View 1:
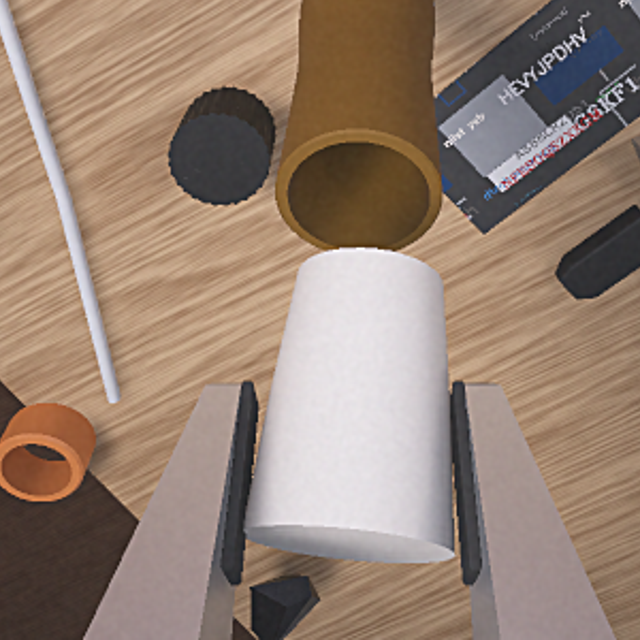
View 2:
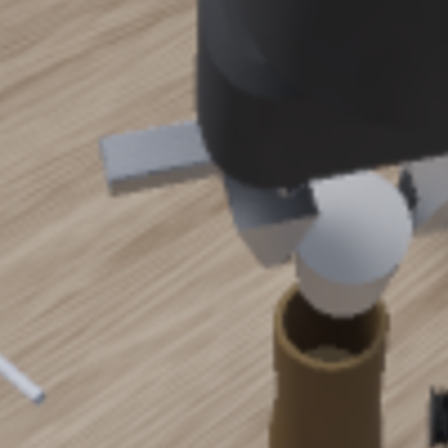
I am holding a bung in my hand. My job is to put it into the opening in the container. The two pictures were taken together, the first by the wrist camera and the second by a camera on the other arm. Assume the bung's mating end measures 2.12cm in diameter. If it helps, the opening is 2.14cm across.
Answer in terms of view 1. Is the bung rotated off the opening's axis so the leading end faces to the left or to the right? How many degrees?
Right, 3°
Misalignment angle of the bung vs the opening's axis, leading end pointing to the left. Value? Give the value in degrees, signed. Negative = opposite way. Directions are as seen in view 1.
-3
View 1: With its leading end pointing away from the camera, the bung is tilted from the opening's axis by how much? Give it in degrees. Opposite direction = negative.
-17
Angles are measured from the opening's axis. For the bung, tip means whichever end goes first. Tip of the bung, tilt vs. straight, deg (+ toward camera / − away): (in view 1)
17°
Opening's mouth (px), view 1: [358, 199]
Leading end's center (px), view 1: [369, 283]
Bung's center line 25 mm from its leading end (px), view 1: [351, 494]
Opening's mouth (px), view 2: [331, 319]
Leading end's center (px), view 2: [342, 271]
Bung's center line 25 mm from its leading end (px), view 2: [349, 234]
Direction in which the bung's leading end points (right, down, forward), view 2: [-0.04, 0.25, 0.97]
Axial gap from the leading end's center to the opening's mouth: 1.7 cm
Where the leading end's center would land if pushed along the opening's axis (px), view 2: [339, 315]
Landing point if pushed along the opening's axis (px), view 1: [372, 196]
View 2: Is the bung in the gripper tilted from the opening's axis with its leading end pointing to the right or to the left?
Left
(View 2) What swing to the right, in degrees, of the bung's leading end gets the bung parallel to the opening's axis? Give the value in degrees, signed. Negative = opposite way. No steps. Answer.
+2
